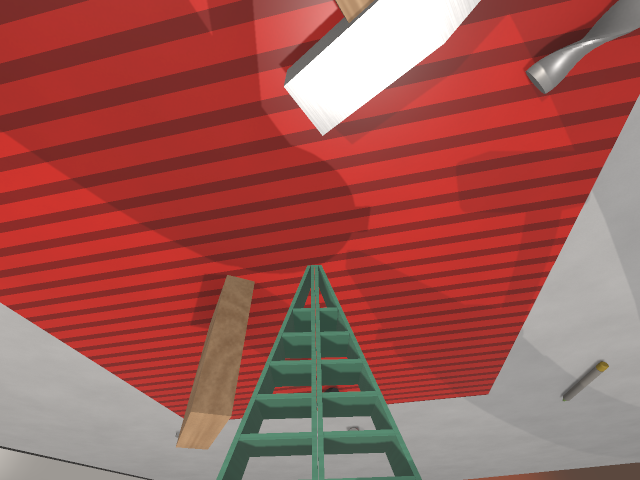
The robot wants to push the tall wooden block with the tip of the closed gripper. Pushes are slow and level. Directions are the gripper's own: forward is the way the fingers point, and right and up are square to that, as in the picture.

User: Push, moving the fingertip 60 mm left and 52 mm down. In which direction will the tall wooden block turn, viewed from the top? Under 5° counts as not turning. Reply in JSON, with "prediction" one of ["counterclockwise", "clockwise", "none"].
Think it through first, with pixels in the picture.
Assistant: The push goes from (314, 276) to (218, 332).
In the picture, it goes mostly left.
The center of mass is at (217, 358). Projected to the push's height, it's at (219, 349).
The push's line passes above the center of mass.
Pushing left, above the center of mass, turns it counterclockwise.
Answer: {"prediction": "counterclockwise"}
